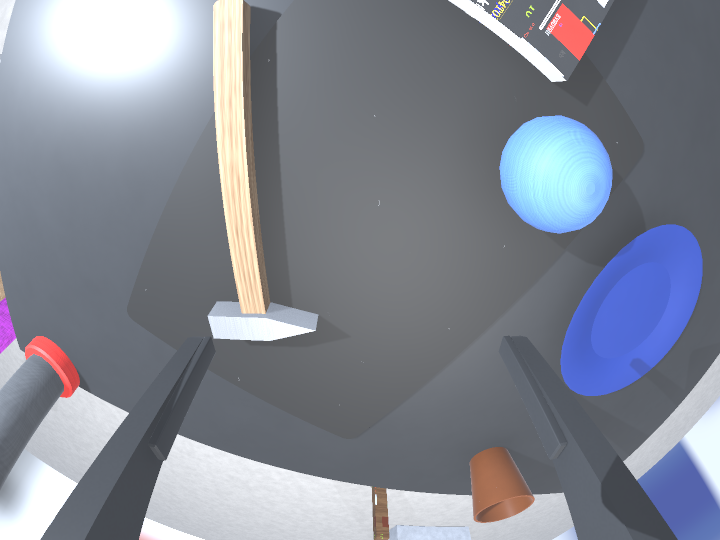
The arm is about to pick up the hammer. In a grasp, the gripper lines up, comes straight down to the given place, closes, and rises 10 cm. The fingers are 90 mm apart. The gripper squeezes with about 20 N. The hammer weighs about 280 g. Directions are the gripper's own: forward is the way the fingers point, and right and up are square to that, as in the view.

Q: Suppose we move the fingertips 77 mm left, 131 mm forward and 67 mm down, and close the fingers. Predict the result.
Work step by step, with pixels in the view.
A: Open fingertips: (202, 302) and (313, 304)
Their height above the table: 11 mm
Way in: clear.
The fingers overlap it by 5 mm from their tips.
Width at the pads: 18 mm
Once gripped, the pads press on it head-on.
Weight: about 280 g
Center of mass: (251, 301), 2 mm horizontally from the middle of where it's gripped
The pads can hold that.
Answer: It's held firmly, and lifts cleanly.

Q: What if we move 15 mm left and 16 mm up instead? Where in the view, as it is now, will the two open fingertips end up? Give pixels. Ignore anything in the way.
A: (159, 299) and (463, 302)

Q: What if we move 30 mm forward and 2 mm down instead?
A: (241, 299) and (472, 298)

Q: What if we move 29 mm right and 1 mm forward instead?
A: (304, 346) and (571, 335)

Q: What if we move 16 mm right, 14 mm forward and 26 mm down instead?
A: (279, 375) and (508, 369)
